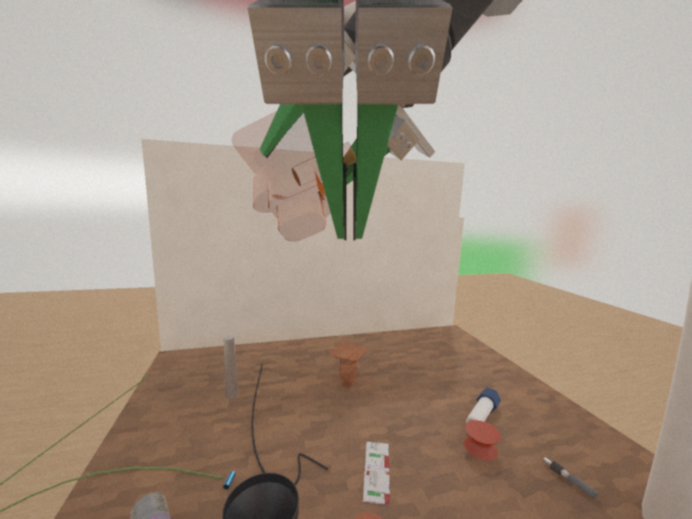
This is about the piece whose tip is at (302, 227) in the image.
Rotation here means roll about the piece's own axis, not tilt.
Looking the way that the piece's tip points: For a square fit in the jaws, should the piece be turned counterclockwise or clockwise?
Clockwise

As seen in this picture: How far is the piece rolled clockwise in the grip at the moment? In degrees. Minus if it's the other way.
20

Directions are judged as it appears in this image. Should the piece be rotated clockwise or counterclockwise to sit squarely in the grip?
Counterclockwise

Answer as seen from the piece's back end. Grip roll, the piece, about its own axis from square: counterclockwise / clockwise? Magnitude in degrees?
Counterclockwise, 20°
